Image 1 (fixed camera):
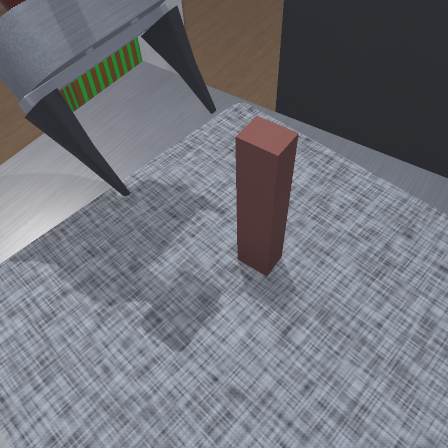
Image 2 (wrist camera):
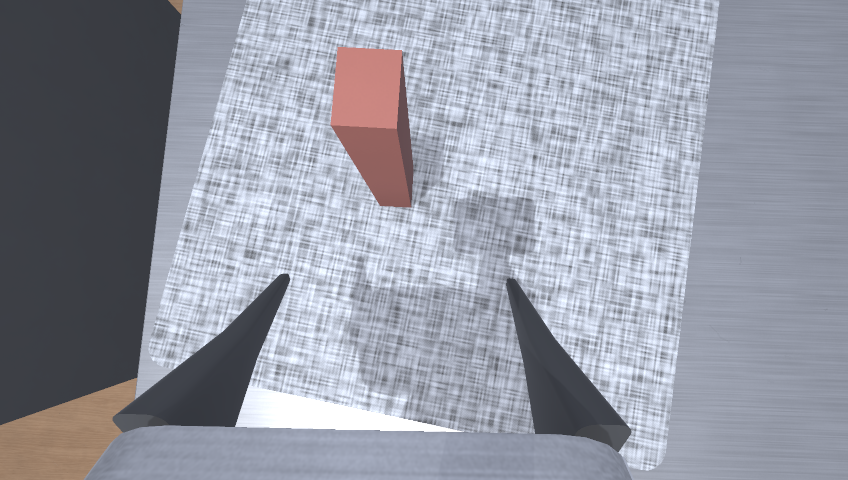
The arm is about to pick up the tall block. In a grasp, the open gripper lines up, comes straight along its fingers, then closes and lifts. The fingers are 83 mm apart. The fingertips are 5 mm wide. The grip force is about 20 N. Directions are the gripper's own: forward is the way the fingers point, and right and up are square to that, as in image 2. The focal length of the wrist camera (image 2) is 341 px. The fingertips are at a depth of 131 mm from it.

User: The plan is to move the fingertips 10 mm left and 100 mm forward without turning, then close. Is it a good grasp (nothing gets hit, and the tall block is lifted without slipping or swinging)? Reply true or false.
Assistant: true

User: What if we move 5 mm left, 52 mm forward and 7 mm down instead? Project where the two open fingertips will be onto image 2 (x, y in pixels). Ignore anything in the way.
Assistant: (316, 223) and (475, 226)

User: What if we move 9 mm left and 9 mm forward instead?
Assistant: (274, 262) and (479, 267)

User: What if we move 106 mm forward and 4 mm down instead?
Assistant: (346, 176) and (474, 179)

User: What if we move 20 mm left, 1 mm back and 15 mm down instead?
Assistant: (247, 305) and (451, 309)

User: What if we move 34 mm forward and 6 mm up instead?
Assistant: (312, 218) and (494, 222)

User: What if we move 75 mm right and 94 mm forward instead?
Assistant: (464, 180) and (599, 183)

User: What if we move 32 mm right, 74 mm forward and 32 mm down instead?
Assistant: (393, 241) and (528, 243)
